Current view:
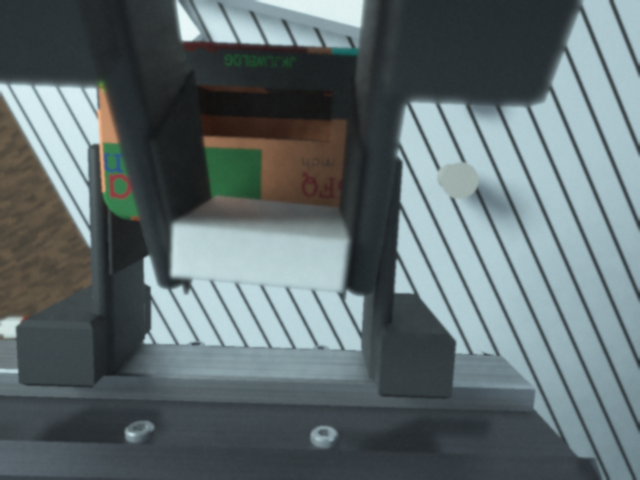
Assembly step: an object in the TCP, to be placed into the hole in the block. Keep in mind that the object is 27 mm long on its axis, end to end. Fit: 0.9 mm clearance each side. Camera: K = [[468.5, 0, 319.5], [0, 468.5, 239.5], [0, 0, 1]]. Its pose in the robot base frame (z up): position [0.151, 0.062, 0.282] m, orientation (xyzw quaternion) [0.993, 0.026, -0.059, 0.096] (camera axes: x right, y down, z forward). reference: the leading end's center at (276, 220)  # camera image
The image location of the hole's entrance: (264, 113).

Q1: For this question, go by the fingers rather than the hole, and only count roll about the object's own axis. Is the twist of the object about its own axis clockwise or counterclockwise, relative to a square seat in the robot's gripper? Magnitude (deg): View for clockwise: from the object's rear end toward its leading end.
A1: clockwise, 3°
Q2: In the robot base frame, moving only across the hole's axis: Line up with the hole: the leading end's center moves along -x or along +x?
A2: -x
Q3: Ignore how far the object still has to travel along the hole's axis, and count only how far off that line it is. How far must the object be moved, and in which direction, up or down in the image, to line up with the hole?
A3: 19.1 mm up
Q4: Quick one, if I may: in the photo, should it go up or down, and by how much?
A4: Up, 19.1 mm
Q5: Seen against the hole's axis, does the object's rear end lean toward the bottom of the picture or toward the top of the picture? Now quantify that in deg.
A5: 0°
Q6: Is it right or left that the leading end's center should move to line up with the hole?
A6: left
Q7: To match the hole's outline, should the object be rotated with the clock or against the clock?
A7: against
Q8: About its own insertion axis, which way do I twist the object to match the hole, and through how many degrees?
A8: Counterclockwise, through 3 degrees.
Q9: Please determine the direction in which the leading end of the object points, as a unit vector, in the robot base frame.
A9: [-0.13, 0.03, -0.99]
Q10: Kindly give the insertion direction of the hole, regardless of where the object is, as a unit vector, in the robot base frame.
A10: [-0.13, 0.03, -0.99]
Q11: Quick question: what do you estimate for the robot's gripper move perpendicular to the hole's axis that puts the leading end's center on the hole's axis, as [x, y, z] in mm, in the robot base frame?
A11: [-2.4, 19.0, 0.9]
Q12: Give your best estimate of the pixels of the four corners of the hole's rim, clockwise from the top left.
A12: (195, 84), (333, 90), (331, 142), (196, 136)
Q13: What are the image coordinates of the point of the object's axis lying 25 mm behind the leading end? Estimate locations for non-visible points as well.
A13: (261, 255)
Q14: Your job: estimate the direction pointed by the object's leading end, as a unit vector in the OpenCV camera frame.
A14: [-0.01, -0.22, 0.97]
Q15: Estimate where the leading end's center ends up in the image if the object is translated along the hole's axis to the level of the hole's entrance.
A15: (276, 219)
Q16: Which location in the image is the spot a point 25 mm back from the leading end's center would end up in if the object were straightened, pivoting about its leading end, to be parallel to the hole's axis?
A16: (261, 255)
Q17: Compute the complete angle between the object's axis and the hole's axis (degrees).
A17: 0°
